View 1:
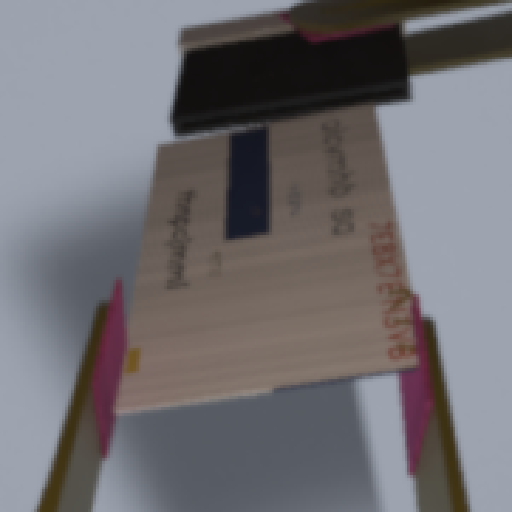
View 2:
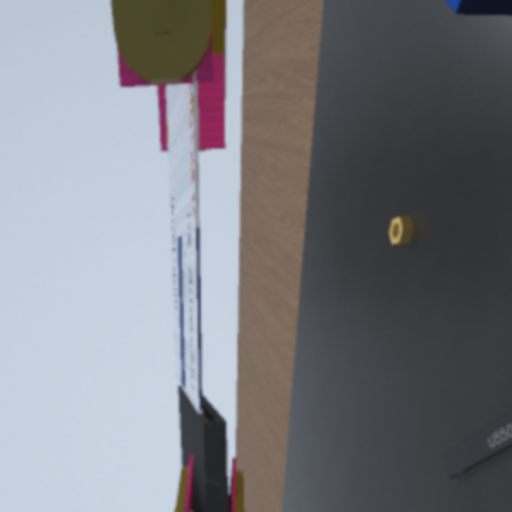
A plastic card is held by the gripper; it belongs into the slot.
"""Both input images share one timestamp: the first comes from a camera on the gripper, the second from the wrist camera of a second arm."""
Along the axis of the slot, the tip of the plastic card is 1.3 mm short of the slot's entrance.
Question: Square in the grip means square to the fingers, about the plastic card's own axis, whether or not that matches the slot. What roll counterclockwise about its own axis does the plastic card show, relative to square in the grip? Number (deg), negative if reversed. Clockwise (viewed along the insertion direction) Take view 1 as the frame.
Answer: 14
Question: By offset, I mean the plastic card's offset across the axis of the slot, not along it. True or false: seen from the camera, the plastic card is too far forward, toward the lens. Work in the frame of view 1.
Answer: False
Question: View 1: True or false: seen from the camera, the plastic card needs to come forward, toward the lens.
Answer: True
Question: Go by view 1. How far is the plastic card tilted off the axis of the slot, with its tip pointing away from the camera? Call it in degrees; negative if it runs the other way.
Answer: 1
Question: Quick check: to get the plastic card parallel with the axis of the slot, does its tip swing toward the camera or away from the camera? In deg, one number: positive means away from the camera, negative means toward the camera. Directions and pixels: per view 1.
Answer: -1
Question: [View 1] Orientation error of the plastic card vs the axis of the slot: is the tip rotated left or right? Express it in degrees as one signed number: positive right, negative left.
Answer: -2
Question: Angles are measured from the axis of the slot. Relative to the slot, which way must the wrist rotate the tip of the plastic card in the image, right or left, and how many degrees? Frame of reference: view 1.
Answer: Right, 2 degrees
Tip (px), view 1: [264, 125]
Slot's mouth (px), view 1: [288, 109]
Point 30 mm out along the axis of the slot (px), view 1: [286, 183]
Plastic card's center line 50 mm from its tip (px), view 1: [265, 256]
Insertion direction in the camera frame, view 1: [0.05, -0.67, 0.74]
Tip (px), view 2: [186, 392]
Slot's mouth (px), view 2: [197, 400]
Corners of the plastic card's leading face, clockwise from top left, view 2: [175, 377], [178, 377], [201, 413], [198, 413]
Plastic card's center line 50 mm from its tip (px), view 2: [182, 210]
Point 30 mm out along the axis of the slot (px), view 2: [193, 292]
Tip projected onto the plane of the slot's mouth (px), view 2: [186, 396]
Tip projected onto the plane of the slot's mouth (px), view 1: [264, 122]
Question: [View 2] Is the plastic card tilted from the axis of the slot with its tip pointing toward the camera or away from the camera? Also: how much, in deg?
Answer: Away, 2°
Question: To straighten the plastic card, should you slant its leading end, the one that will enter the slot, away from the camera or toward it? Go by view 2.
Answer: toward
